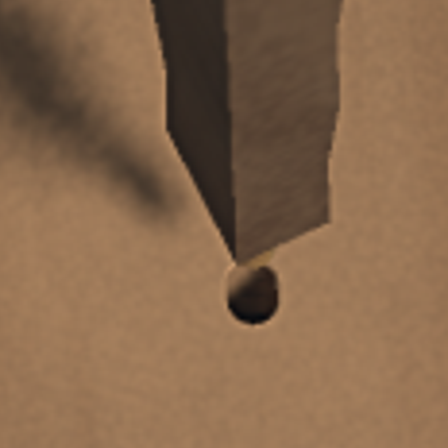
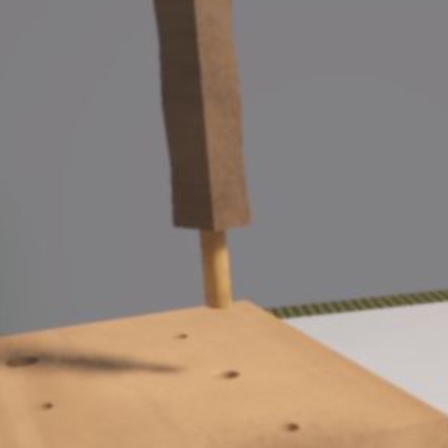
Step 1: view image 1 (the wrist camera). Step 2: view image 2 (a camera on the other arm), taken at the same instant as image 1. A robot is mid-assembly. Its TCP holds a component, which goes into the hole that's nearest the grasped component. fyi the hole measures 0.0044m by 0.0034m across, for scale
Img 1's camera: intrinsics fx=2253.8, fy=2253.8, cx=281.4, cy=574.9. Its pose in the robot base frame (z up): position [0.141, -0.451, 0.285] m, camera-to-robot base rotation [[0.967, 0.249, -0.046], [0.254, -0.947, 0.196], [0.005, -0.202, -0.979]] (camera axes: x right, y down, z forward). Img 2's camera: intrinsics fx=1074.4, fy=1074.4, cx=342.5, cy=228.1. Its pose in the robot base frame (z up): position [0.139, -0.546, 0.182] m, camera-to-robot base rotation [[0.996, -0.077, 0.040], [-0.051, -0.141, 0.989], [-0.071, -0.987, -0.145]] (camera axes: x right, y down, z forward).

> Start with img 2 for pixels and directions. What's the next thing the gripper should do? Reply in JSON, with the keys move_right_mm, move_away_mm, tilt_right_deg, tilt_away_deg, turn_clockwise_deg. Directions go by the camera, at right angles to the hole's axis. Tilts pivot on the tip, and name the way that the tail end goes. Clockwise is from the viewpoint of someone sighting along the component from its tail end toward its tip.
{"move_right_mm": 0.1, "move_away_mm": -0.1, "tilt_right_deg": 0, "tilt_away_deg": 0, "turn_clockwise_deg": 22}
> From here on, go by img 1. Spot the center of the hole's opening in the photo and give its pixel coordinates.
(251, 291)
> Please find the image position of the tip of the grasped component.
(249, 240)
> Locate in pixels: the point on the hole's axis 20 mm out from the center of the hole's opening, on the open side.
(248, 178)
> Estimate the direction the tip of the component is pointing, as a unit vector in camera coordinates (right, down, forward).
[-0.01, 0.19, 0.98]
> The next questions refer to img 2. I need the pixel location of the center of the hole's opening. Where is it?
(225, 374)
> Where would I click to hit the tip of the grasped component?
(218, 306)
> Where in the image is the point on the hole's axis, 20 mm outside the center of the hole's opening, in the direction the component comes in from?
(212, 228)
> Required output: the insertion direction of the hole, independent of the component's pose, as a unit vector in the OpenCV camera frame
[0.07, 0.99, 0.14]
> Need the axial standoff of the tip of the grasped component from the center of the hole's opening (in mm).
9.4 mm
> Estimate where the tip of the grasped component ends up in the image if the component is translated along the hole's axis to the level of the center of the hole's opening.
(224, 374)
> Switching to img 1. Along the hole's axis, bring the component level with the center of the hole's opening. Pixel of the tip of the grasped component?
(251, 289)
